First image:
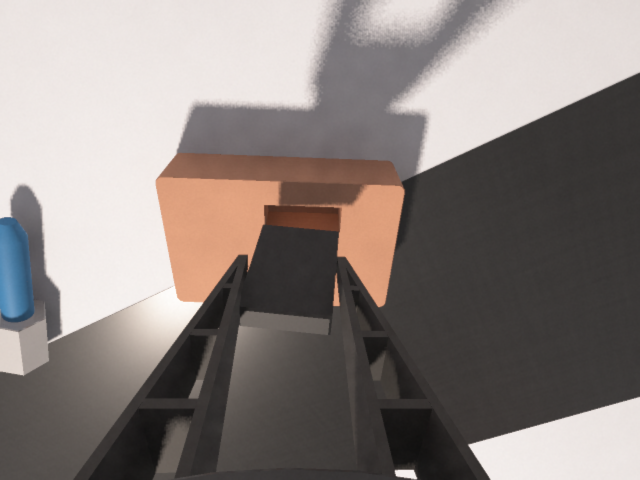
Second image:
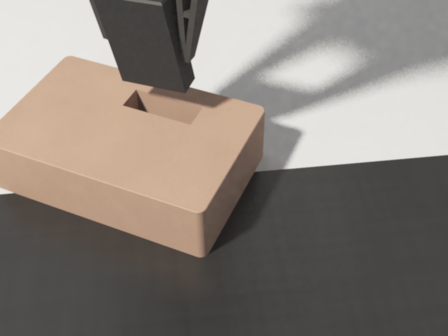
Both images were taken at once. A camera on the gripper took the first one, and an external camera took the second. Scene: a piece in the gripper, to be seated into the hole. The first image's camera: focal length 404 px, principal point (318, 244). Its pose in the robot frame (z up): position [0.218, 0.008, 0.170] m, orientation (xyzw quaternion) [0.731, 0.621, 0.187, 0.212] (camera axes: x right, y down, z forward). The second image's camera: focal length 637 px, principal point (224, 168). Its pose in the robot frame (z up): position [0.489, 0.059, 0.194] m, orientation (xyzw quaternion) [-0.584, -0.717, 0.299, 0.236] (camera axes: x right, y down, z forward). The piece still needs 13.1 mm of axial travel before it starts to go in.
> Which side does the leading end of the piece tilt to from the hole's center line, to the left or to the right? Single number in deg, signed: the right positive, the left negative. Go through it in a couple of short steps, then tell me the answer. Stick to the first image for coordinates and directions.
Leading end at (300, 235)
30 mm back along its center line: (289, 293)
If it were straight, that would be at (298, 285)
The difference has a component of 8.5 px to the left
At about 3.12 px/mm, that's 8.5 / 3.12 = 2.7 mm
Its back end leans asin(2.7 / 30) = 5° that way, so its leading end points to the right
=> 5
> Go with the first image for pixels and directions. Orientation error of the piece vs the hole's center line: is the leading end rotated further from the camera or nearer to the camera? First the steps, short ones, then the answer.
If it were straight, the piece would be seen about 32° from end-on
It's seen about 39° from end-on
Its back end leans 39 - 32 = 7° further from the camera, so its leading end points nearer to the camera
=> Nearer
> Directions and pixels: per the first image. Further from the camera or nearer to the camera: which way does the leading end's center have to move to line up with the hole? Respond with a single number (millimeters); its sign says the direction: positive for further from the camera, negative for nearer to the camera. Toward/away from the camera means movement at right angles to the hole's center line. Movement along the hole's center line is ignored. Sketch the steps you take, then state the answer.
The first image: leading end at (300, 235), hole at (302, 218)
The second image: leading end at (158, 81), hole at (162, 106)
Let g be the gap along the axis, d the offset away from the first image's camera, and s the offset to the right in the first image
s ≈ -0.4 mm
In the first image it looks 6.5 mm out along the axis: 0.49 g + 0.87 d = 6.5
In the second image it looks 10.2 mm out along the axis: 0.77 g - 0.54 d - 0.34 s = 10.2
Solving: g = 13.1 mm, d = 0.1 mm
=> -0.1
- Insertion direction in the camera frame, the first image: [-0.01, -0.54, 0.84]
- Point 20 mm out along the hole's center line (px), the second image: (158, 66)
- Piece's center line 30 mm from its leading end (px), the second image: (140, 19)
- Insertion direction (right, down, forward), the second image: [0.01, 0.70, 0.71]
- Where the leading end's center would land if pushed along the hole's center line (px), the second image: (161, 106)
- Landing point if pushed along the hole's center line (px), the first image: (301, 219)
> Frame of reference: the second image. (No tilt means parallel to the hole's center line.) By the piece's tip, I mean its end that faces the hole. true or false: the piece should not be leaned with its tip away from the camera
true
